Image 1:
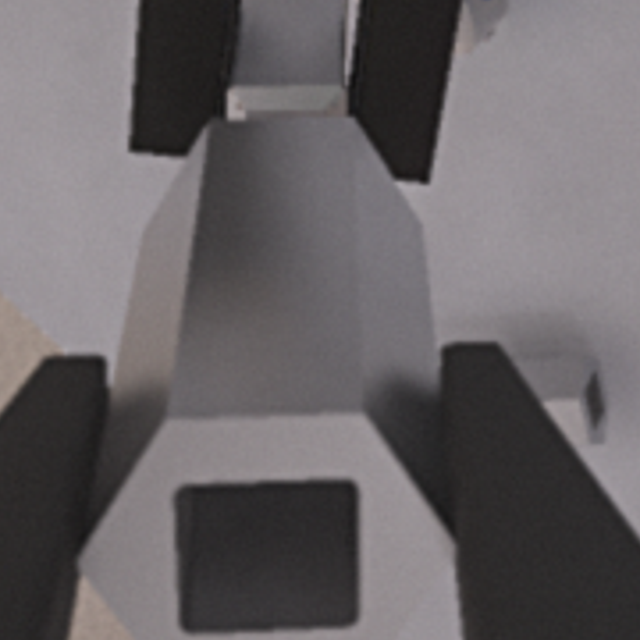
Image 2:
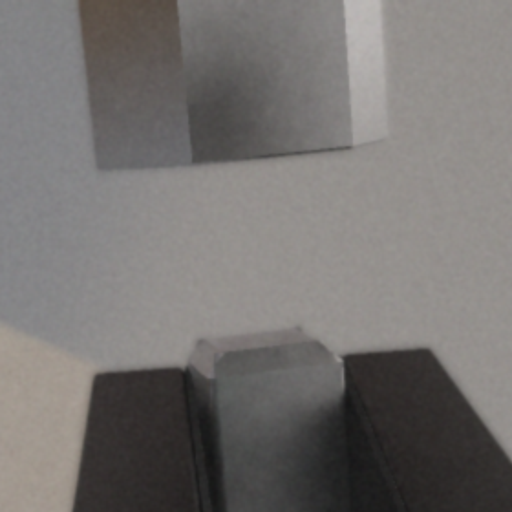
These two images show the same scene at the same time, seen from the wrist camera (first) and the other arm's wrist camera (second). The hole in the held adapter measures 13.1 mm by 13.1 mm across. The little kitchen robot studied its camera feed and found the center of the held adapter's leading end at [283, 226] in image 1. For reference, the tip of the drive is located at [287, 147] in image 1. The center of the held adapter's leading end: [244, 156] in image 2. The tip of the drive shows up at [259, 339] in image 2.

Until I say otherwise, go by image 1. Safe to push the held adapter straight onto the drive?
Yes. It's lined up and straight, so guide it straight on.
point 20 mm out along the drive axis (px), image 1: [283, 242]
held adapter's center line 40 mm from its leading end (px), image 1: [271, 491]
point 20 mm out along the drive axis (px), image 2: [241, 120]
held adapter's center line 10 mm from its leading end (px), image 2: [234, 41]
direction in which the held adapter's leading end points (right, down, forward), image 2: [0.10, 0.96, 0.24]
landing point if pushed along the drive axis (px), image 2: [259, 339]
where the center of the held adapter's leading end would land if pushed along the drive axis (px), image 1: [287, 147]
